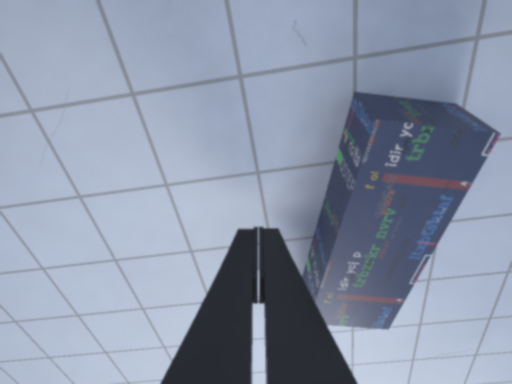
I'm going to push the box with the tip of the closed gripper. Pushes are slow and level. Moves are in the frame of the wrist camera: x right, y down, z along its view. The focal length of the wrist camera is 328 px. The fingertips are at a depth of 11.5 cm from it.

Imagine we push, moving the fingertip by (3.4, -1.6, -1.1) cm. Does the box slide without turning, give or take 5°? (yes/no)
no

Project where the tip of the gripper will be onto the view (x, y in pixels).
(365, 195)

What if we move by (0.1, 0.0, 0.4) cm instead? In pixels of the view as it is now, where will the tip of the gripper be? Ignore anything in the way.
(259, 238)
